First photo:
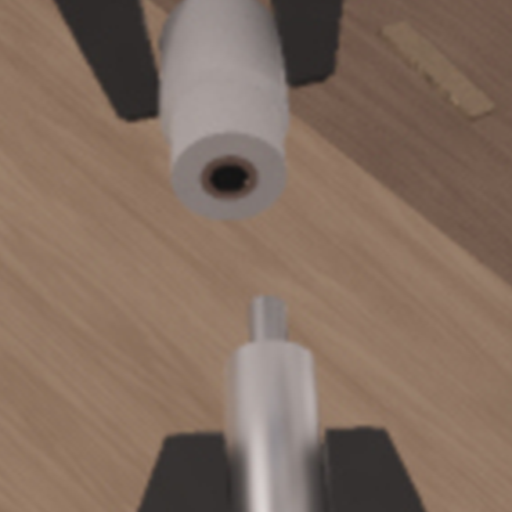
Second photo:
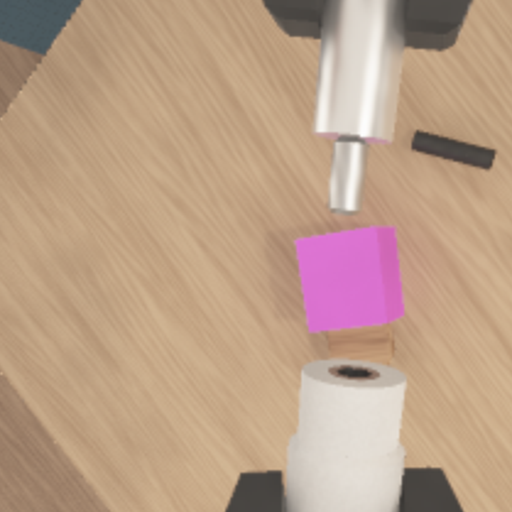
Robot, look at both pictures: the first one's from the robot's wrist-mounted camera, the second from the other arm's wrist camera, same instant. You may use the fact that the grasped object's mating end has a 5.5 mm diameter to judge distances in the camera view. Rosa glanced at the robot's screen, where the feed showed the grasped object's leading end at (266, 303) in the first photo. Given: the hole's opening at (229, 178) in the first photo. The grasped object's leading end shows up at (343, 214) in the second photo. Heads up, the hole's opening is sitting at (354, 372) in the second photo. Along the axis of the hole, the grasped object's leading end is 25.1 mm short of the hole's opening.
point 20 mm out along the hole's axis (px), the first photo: (235, 275)
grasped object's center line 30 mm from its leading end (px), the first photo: (276, 492)
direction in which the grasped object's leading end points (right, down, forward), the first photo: [-0.04, -0.85, 0.53]
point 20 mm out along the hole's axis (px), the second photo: (365, 251)
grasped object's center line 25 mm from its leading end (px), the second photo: (363, 32)
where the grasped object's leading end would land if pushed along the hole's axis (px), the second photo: (331, 369)
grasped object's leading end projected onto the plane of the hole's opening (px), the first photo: (255, 180)

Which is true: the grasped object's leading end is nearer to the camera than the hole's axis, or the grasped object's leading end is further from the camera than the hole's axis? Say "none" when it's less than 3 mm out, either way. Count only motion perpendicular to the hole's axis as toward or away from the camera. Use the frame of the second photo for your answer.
none

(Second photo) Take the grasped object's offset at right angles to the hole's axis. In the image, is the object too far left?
Yes

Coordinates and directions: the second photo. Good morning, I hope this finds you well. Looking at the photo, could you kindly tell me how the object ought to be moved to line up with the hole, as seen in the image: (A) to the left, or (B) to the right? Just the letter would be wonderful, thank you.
B

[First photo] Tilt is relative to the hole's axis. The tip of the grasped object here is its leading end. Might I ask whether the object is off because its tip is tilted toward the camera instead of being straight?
Yes
